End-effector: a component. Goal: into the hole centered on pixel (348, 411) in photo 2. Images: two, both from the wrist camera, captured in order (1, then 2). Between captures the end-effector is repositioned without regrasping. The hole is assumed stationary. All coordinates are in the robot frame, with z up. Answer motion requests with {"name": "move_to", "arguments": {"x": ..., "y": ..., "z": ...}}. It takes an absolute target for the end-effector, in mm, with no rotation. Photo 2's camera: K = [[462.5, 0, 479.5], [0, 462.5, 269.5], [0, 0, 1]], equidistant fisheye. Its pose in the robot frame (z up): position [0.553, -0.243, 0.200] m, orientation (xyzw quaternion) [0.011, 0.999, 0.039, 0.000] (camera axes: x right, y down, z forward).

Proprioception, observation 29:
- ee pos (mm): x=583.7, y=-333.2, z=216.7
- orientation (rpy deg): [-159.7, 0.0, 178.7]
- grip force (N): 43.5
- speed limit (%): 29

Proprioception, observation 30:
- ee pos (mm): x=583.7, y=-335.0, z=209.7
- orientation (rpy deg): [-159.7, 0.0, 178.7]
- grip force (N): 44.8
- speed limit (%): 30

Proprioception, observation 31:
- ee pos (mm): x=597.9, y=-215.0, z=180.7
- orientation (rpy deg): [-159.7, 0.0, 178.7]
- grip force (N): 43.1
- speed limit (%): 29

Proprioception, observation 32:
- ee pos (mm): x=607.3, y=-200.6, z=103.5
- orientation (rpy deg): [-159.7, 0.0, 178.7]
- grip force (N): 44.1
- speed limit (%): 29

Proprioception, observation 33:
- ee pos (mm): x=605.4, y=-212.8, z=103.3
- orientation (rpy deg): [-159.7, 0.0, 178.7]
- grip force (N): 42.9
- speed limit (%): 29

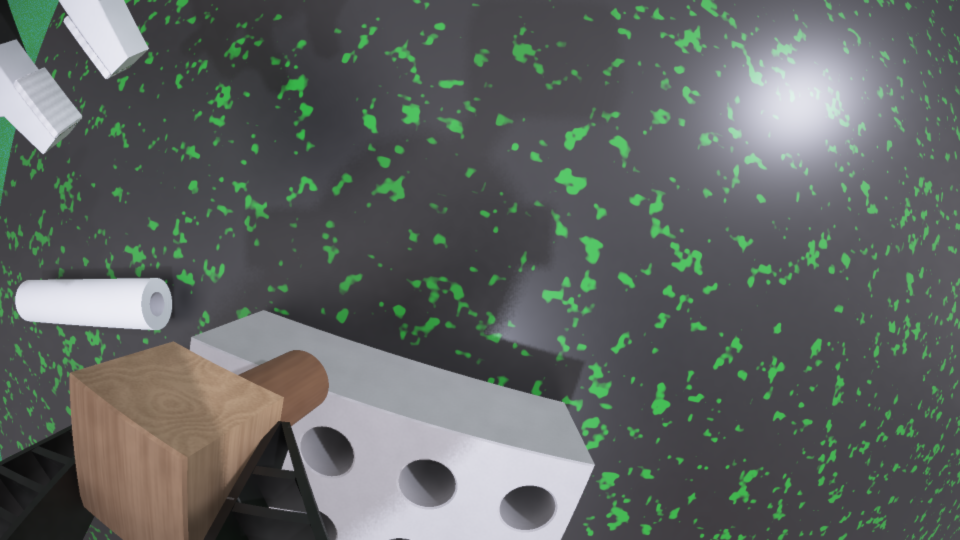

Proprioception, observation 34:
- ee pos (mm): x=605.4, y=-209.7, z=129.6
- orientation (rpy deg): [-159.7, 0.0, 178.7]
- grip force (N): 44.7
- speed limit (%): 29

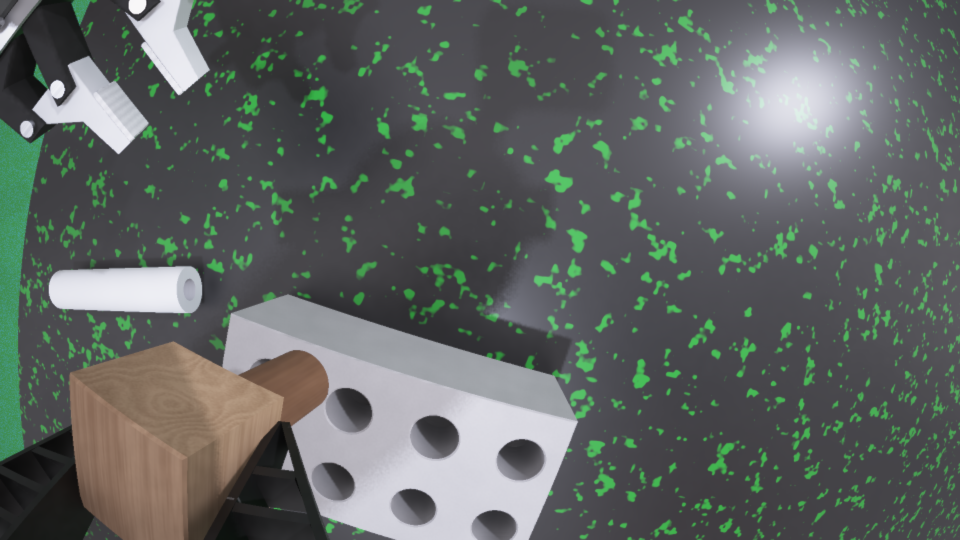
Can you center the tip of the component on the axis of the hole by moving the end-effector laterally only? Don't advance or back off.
{"name": "move_to", "arguments": {"x": 606.6, "y": -185.6, "z": 129.6}}
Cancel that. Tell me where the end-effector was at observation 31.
x=597.9, y=-215.0, z=180.7
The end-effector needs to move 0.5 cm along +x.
{"name": "move_to", "arguments": {"x": 610.4, "y": -209.7, "z": 129.6}}
